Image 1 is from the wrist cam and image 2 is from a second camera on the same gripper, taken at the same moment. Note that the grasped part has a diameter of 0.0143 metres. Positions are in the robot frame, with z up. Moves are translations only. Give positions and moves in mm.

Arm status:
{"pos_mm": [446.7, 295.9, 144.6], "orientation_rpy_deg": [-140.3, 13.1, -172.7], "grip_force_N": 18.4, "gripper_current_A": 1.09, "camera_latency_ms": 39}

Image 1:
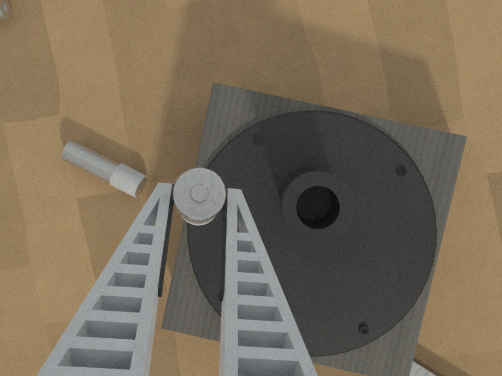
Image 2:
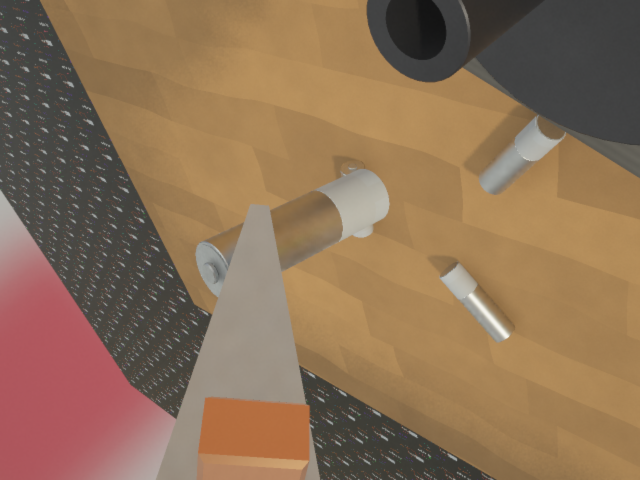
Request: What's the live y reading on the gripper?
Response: 295.9
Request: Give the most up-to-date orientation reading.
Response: [-140.3, 13.1, -172.7]
